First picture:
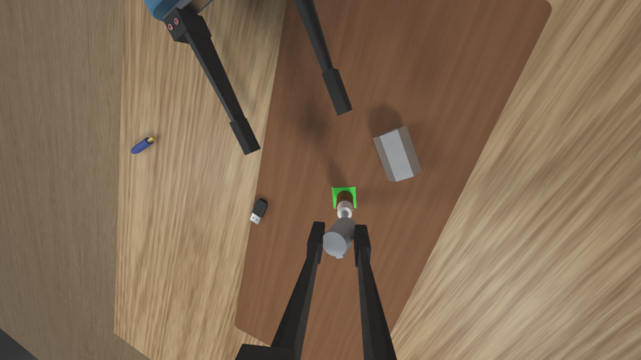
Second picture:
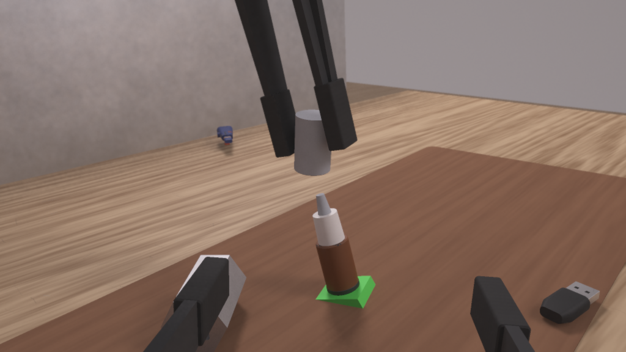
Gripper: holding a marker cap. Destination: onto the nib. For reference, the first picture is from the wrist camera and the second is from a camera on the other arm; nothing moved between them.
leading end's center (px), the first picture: [346, 227]
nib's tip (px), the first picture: [344, 218]
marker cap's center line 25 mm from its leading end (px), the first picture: [335, 242]
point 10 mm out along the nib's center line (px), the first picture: [344, 223]
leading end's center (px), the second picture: [312, 169]
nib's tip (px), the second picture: [320, 194]
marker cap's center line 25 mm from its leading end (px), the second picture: [314, 121]
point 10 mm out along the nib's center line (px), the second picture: [315, 176]
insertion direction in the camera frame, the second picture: [0.24, 0.94, 0.24]
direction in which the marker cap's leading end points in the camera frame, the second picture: [-0.04, 0.92, 0.39]
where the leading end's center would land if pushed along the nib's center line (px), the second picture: [318, 193]
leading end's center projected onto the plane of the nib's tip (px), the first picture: [346, 220]

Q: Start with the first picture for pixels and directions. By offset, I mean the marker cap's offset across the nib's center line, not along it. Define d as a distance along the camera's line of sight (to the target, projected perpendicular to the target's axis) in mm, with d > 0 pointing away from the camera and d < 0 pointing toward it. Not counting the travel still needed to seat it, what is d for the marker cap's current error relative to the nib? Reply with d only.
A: 1.6

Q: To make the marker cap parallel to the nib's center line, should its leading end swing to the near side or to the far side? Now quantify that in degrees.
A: near side, 1°

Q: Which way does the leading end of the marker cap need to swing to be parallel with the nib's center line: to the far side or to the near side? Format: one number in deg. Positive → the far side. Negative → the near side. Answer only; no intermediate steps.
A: -1

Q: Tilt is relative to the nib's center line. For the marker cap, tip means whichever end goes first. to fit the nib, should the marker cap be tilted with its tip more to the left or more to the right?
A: left

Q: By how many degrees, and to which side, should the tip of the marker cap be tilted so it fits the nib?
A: 18° to the left

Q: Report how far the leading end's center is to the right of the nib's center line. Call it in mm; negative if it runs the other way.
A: 1.7

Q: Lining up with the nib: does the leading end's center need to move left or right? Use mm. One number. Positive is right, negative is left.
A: -1.7

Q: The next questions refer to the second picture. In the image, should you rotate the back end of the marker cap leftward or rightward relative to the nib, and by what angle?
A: Leftward, 15°

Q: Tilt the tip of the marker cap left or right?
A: Right
